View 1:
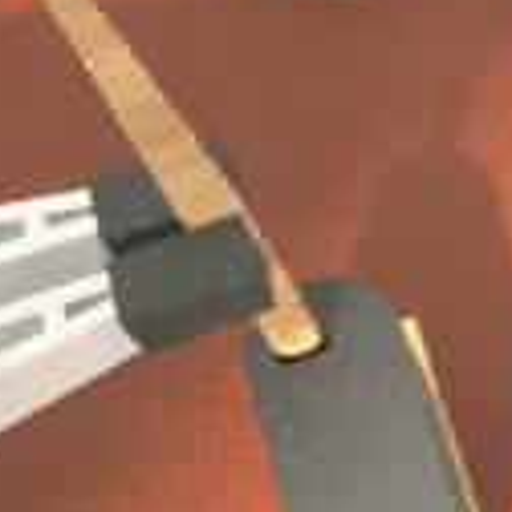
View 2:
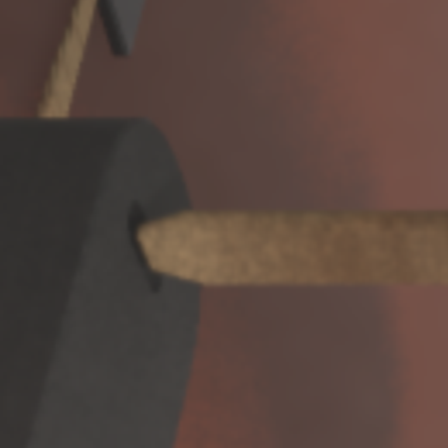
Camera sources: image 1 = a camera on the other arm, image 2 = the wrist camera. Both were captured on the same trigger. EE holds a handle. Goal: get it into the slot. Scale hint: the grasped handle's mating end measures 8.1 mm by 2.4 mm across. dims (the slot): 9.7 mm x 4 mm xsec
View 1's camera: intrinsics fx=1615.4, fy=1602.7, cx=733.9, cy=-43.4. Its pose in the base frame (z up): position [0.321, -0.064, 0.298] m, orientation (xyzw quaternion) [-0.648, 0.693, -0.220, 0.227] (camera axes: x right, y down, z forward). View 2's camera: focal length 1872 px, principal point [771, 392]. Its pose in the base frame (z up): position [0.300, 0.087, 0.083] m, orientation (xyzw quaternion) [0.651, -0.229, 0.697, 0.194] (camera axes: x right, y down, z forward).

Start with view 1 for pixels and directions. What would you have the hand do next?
It's lined up and straight, so guide it straight in.
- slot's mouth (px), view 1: [304, 347]
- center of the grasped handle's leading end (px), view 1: [303, 347]
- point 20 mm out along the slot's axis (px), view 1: [276, 306]
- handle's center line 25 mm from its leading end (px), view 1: [268, 294]
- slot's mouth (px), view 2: [145, 247]
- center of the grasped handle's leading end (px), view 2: [147, 247]
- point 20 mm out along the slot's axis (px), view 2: [389, 247]
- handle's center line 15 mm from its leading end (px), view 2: [330, 247]
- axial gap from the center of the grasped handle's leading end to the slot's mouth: 0 mm
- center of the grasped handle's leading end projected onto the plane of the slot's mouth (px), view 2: [145, 247]
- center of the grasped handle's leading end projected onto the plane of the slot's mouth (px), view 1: [304, 347]
